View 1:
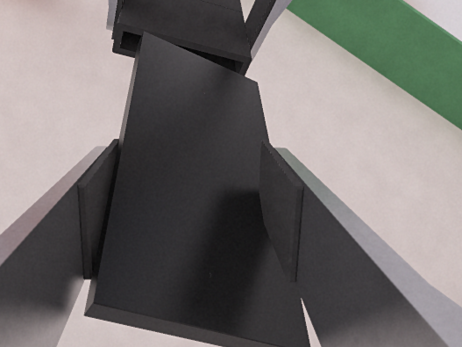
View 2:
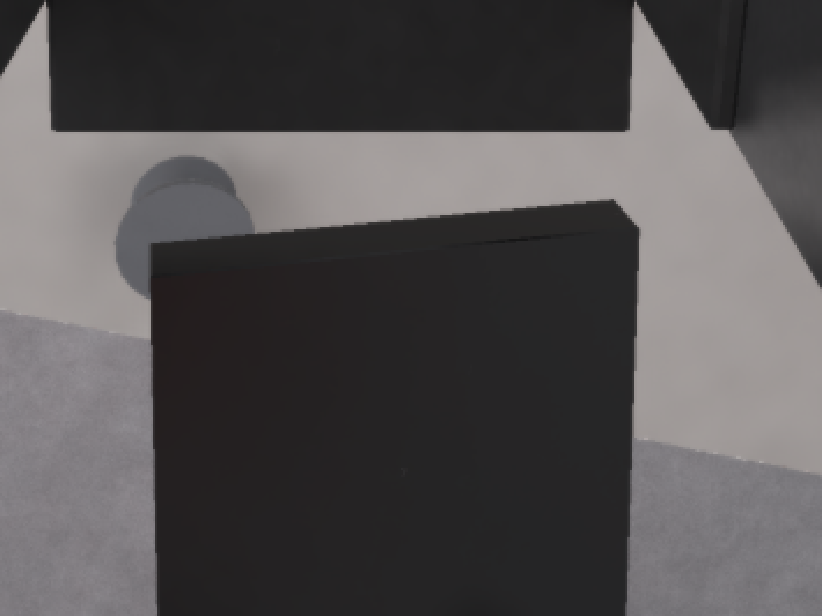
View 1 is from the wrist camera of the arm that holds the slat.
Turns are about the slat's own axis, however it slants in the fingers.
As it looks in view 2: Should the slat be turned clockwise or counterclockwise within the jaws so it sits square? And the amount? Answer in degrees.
26° clockwise
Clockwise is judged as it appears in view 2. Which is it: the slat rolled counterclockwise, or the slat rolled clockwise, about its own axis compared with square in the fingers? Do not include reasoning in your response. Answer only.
counterclockwise
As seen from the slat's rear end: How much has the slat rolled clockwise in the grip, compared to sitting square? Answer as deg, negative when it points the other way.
26
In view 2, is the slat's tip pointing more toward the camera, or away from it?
toward
